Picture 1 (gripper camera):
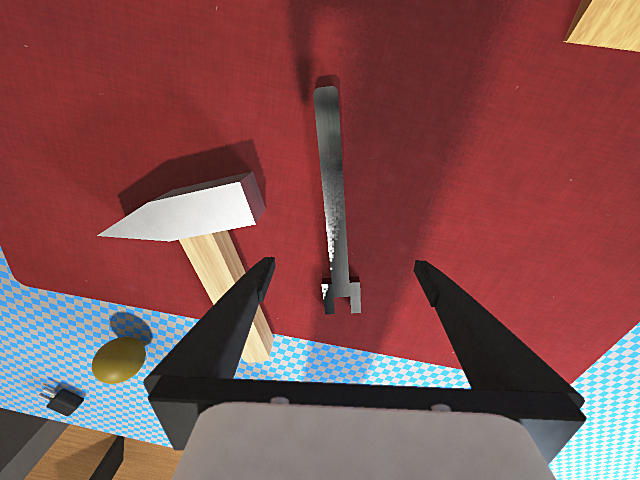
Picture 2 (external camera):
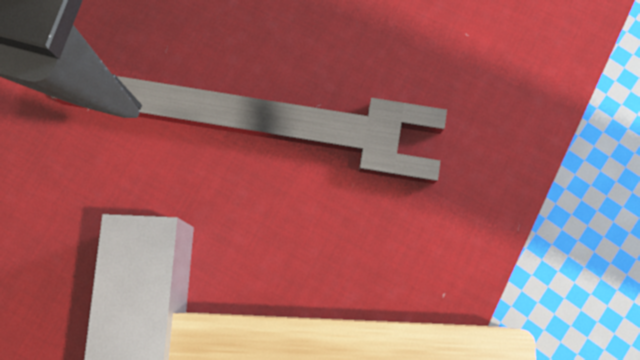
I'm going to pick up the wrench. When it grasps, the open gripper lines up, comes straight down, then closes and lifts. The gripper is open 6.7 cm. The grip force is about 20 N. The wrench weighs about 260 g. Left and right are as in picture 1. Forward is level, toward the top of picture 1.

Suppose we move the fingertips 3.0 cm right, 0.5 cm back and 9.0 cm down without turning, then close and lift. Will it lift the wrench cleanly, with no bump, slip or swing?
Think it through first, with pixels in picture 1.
Open fingertips: (334, 207) and (418, 209)
Their height above the table: 0.4 cm
Way in: a finger hits the wrench at (334, 206).
Answer: No
